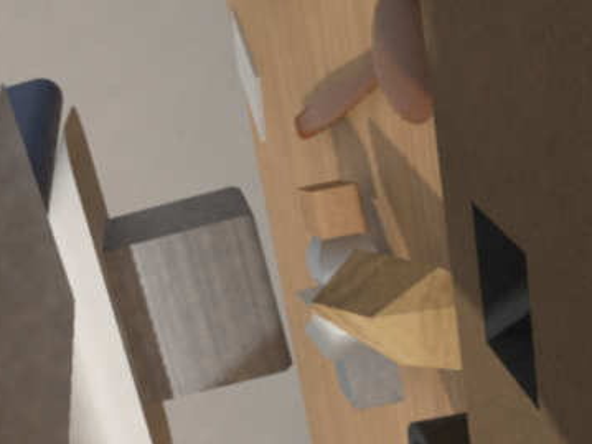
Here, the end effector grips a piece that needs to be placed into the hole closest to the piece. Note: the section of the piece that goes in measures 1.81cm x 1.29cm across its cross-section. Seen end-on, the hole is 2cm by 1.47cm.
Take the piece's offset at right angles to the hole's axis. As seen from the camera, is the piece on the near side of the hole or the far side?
near

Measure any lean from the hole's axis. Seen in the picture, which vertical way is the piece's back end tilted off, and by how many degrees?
Down, 3°

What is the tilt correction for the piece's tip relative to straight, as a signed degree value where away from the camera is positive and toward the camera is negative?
+2°

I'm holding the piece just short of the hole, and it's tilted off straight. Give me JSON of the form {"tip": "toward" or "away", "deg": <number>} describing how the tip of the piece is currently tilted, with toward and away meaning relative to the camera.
{"tip": "toward", "deg": 2}

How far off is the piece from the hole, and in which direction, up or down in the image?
8.4 mm up

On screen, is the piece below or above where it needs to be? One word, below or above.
above
